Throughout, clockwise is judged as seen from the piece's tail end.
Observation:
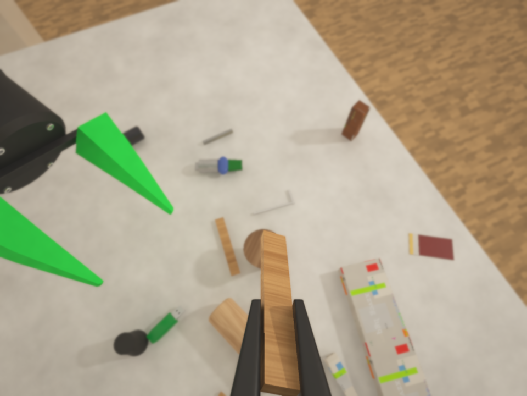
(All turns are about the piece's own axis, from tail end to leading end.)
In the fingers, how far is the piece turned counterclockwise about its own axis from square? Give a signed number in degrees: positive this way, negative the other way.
-19

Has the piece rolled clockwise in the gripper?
Yes
